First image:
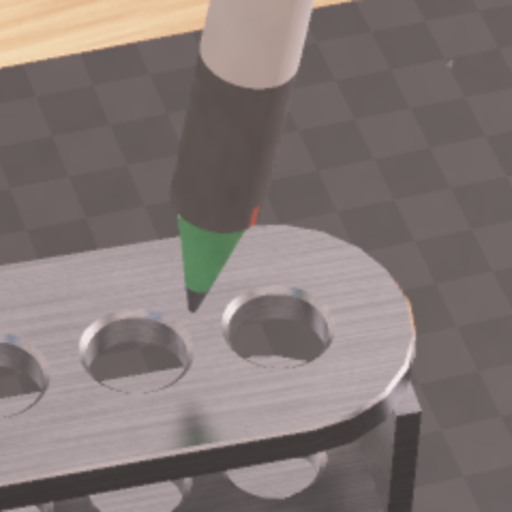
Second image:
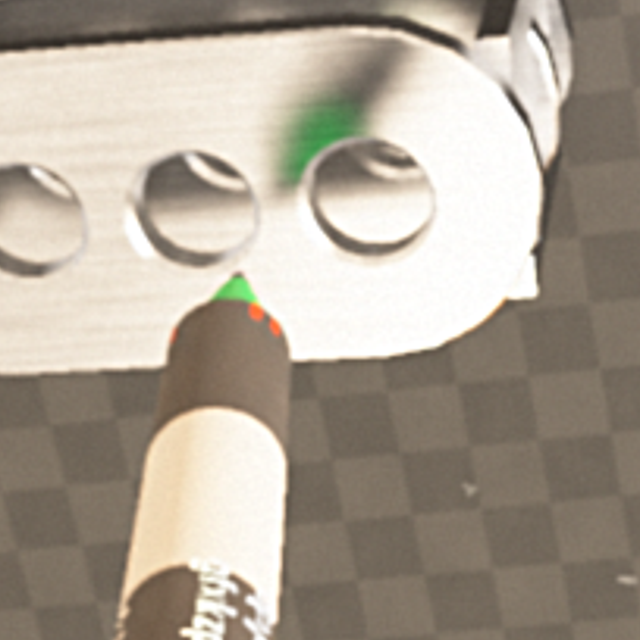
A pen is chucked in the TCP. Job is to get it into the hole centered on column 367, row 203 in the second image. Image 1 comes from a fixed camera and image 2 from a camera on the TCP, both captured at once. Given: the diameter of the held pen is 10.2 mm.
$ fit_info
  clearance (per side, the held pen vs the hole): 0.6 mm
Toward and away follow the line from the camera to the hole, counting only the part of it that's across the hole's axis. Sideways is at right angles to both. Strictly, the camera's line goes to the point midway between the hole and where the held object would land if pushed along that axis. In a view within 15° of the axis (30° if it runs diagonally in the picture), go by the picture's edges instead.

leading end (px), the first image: [192, 309]
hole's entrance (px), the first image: [278, 326]
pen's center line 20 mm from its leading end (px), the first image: [222, 177]
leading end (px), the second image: [238, 274]
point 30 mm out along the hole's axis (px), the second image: [314, 344]
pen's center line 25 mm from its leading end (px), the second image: [224, 398]
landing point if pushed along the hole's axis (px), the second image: [255, 238]
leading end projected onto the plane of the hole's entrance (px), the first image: [191, 360]
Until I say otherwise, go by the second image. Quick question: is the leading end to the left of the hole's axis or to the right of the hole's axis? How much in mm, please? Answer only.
left, 8.1 mm
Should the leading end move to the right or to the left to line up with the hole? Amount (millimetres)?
right, 8.1 mm
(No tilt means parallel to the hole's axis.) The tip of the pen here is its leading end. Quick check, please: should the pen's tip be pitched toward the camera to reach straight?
Yes
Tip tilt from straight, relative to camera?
3.7° away from the camera.
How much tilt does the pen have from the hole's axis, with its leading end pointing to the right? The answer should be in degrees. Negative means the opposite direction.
-7.4
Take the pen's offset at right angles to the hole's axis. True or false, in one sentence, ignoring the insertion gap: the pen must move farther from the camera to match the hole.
False, it must not move farther from the camera.
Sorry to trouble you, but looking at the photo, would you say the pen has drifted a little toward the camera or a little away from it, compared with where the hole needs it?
away
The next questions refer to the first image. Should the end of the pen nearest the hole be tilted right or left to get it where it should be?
right
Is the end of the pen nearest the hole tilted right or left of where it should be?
left
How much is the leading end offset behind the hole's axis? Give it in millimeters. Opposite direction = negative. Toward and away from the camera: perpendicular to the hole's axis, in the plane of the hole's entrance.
-5.6
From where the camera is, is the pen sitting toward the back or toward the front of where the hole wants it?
front
